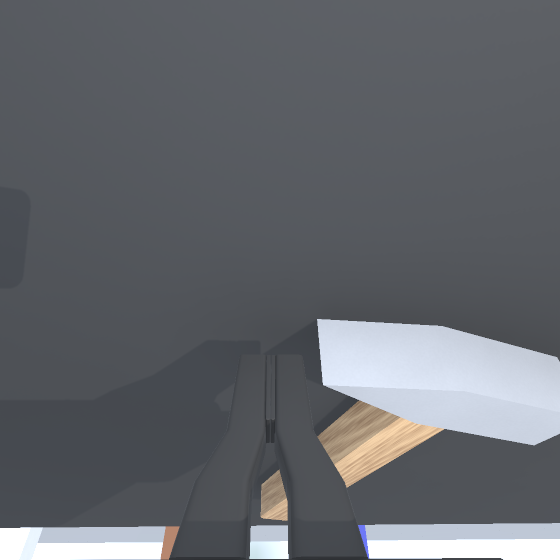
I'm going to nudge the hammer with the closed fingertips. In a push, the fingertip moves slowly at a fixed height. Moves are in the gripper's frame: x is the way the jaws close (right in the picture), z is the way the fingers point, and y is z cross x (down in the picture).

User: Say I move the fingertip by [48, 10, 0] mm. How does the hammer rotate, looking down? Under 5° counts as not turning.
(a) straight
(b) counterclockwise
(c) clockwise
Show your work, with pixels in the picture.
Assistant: The push goes from [270, 368] to [413, 385].
In the picture, it goes mostly right.
The center of mass is at [446, 393]. Projected to the push's height, it's at [449, 403].
The push's line passes above the center of mass.
Pushing right, above the center of mass, turns it clockwise.
Answer: c

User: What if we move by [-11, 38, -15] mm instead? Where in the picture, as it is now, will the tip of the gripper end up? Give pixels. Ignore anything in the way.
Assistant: [240, 459]

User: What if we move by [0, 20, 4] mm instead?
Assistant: [270, 388]

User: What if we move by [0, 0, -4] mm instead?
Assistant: [270, 379]

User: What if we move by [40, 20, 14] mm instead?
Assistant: [375, 364]
